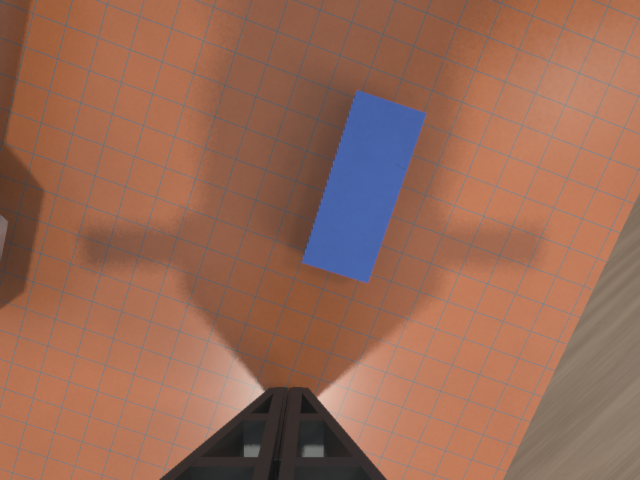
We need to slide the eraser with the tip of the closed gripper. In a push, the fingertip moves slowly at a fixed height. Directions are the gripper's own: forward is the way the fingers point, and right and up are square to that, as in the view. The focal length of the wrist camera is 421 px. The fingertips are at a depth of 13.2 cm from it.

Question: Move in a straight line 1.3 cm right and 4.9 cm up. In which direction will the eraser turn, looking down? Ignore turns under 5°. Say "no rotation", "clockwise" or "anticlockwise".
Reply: no rotation

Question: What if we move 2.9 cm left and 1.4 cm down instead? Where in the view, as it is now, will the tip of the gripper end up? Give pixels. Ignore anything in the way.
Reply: [197, 446]

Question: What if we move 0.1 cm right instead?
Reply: [293, 406]

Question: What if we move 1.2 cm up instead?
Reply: [288, 371]
